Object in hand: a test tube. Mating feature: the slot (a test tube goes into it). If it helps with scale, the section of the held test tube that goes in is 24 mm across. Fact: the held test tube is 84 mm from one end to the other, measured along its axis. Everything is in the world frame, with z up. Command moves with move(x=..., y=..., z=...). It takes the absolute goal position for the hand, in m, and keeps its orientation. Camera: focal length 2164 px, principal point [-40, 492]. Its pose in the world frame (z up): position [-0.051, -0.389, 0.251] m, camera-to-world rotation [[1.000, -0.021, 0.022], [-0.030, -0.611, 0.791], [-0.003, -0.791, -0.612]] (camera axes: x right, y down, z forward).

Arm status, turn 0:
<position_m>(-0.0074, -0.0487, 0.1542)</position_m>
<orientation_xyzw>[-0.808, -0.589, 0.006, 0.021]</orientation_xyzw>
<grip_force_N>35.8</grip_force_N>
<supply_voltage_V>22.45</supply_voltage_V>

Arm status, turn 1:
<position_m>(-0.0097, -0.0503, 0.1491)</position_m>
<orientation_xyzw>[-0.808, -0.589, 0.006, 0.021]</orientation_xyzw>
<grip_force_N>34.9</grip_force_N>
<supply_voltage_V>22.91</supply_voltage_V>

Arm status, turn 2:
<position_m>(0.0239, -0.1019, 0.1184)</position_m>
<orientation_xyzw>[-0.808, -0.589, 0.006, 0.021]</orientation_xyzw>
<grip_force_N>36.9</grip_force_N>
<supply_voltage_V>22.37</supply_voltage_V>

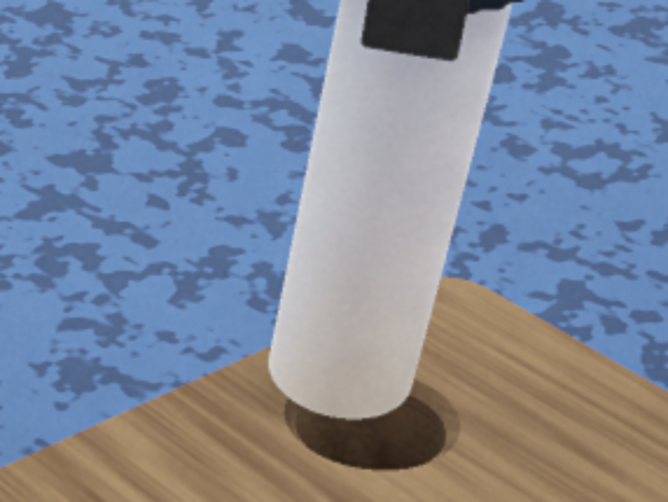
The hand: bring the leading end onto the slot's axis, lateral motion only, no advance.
move(x=0.0282, y=-0.1101, z=0.1184)
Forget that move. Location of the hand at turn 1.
(-0.0097, -0.0503, 0.1491)
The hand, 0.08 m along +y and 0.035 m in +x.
move(x=0.0589, y=-0.0219, z=0.1184)
